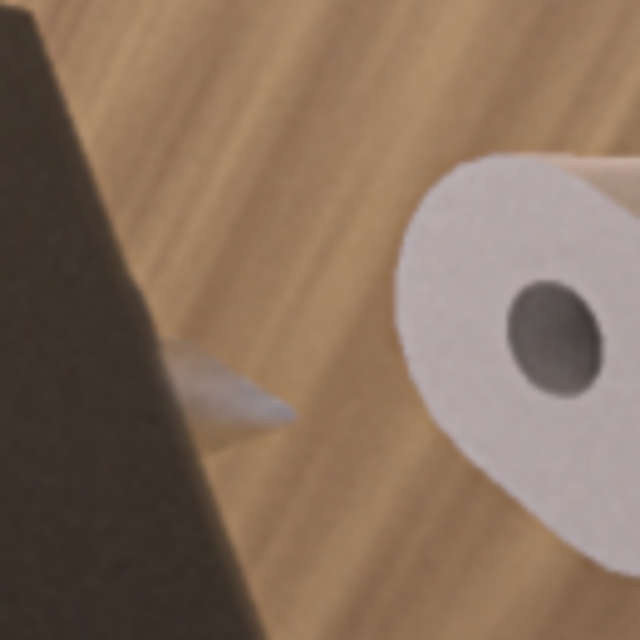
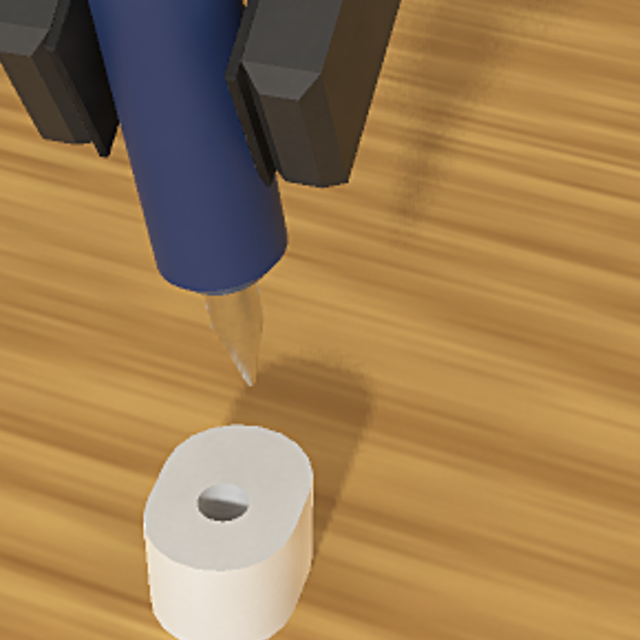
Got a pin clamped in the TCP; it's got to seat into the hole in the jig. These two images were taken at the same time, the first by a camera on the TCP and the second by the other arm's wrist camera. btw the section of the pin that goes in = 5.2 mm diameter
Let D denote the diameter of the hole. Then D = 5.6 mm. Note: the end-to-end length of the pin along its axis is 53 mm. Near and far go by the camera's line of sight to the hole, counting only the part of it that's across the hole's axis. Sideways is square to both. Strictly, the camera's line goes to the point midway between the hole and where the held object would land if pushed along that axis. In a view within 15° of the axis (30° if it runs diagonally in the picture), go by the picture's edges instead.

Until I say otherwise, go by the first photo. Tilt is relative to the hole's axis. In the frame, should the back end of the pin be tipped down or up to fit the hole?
down

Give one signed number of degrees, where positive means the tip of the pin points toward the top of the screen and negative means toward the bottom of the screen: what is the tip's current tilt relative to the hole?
-7.4

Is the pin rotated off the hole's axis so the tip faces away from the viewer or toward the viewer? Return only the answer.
Away

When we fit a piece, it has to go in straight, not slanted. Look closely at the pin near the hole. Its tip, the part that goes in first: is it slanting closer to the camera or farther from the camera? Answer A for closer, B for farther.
B

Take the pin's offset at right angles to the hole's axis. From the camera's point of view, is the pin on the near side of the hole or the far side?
The far side.

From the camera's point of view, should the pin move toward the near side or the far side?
Toward the near side.

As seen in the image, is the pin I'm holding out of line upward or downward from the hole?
downward

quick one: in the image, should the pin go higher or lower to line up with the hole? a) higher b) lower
a
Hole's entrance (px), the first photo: (554,338)
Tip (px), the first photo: (290,416)
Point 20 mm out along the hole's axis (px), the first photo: (278,352)
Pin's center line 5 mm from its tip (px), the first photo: (219,406)
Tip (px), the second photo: (251,383)
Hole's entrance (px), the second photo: (223,502)
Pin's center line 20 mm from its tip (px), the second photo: (212,209)
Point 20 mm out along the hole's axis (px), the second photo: (216,356)
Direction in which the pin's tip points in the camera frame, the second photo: [0.19, 0.63, 0.75]
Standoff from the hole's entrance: 17.4 mm
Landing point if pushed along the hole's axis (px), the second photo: (255,509)
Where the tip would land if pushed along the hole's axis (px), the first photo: (528,398)

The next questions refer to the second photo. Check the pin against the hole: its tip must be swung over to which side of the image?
Left

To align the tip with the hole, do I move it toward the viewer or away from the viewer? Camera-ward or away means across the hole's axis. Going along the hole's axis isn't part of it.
Away

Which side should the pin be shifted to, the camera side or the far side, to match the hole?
The far side, 1.2 mm.
